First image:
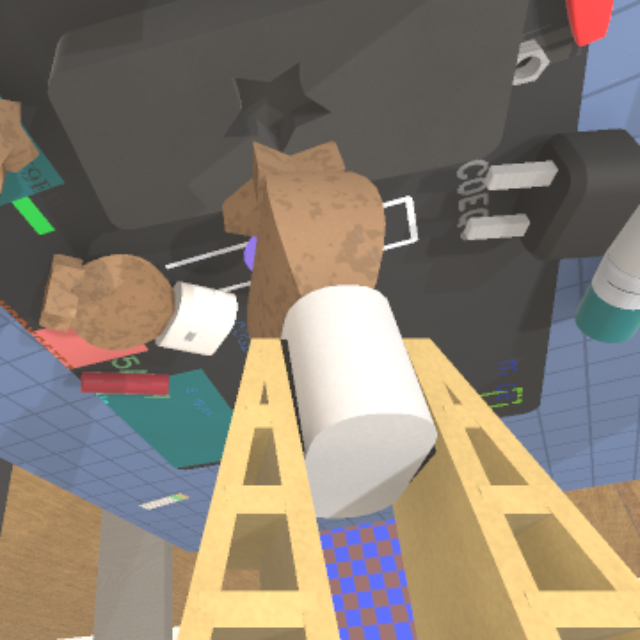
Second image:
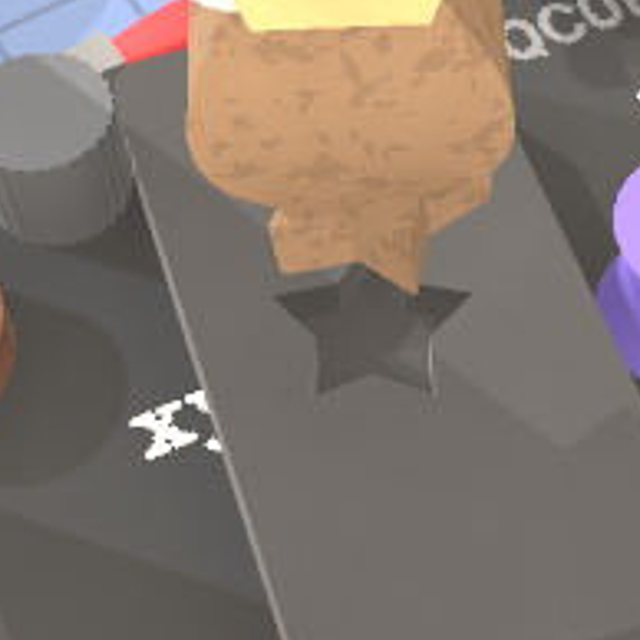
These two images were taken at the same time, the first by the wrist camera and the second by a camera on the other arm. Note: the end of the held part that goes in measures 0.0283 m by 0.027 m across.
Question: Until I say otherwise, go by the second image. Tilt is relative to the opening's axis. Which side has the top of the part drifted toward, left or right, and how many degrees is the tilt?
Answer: Left, 5°
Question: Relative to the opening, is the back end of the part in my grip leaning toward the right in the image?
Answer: No
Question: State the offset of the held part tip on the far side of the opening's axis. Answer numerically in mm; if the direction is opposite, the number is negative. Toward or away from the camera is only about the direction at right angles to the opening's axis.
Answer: -0.6
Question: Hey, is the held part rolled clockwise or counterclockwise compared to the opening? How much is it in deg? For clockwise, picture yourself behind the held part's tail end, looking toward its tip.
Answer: clockwise, 16 degrees
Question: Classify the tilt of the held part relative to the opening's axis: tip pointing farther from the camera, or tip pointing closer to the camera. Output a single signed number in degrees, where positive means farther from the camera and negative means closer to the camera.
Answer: 0
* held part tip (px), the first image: (284, 185)
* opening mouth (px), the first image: (273, 110)
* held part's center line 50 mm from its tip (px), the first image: (329, 361)
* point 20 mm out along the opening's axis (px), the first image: (283, 159)
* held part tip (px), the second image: (375, 211)
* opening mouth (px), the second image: (372, 322)
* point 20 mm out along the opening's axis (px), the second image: (369, 242)
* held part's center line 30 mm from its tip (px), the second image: (346, 56)
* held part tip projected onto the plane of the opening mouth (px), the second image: (379, 325)
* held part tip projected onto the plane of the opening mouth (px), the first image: (271, 113)
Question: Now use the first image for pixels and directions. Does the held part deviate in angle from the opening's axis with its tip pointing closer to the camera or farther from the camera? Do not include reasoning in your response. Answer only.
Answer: farther
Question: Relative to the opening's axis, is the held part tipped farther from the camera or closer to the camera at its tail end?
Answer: closer
